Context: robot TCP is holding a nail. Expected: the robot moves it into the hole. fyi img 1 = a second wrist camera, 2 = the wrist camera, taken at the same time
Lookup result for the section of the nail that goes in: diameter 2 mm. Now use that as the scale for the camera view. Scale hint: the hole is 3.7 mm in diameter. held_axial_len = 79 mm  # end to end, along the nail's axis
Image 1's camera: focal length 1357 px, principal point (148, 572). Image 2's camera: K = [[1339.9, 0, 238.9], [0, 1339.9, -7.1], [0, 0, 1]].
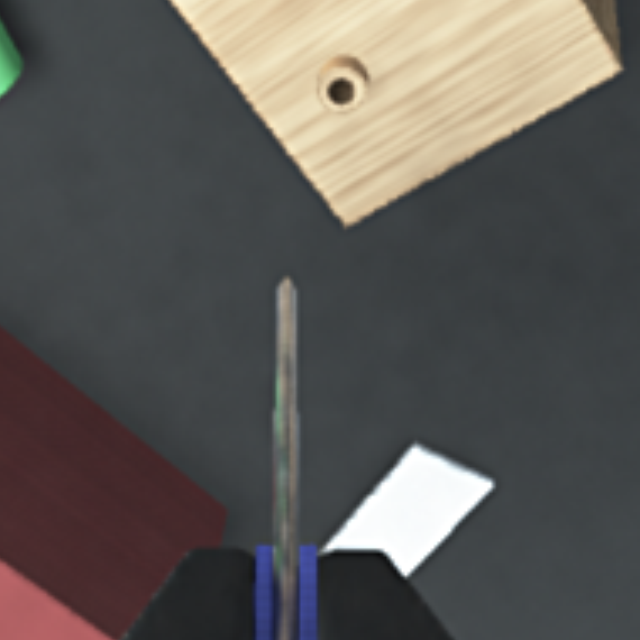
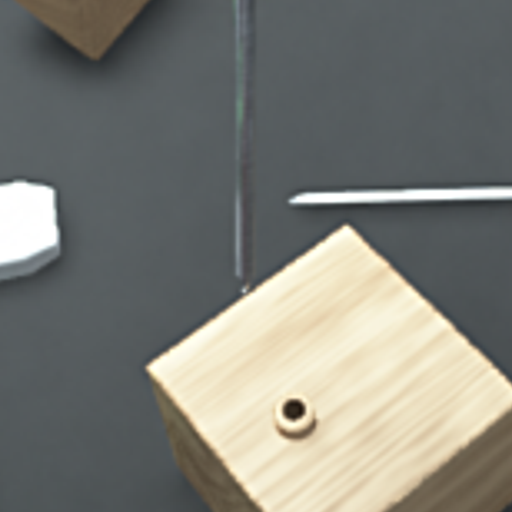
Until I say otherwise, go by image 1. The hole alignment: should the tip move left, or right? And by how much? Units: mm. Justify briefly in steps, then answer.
Tip at (286, 278), hole at (341, 91)
Gap along the axis ≈ 35.8 mm
Pushed straight in, it lands at (316, 112)
Its miss has a component of 21.1 px left
Scale that way ≈ 7.98 px/mm
Offset = 21.1 / 7.98 = 2.6 mm
So: 2.6 mm right
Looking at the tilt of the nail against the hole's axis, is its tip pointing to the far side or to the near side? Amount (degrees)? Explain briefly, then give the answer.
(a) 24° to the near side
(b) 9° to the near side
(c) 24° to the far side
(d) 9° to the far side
Tip at (286, 278)
50 mm back along its center line: (286, 562)
If it were straight, that would be at (223, 623)
The difference has a component of 63.6 px to the near side
At about 7.99 px/mm, that's 63.6 / 7.99 = 8.0 mm
Its back end leans asin(8.0 / 50) = 9° that way, so its tip points to the far side
So: d
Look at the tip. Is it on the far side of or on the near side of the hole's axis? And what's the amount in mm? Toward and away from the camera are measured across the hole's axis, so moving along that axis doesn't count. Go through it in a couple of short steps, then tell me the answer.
Image 1: tip at (286, 278), hole at (341, 91)
Image 2: tip at (246, 290), hole at (293, 409)
Let g be the gap along the axis, d the offset away from image 1's camera, and s the offset to the right in image 1
s ≈ -2.6 mm
In image 1 it looks 19.6 mm out along the axis: 0.47 g + 0.88 d + 0.01 s = 19.6
In image 2 it looks 14.9 mm out along the axis: 0.48 g - 0.85 d - 0.21 s = 14.9
Solving: g = 35.7 mm, d = 3.3 mm
So: 3.3 mm to the far side
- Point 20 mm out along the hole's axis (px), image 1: (327, 178)
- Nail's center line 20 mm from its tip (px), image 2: (245, 173)
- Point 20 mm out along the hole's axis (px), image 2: (281, 336)
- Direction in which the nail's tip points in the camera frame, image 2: [0.01, 0.81, 0.59]
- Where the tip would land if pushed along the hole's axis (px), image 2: (273, 429)
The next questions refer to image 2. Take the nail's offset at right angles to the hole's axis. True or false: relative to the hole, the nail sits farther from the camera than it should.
False
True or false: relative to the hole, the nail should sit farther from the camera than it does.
True
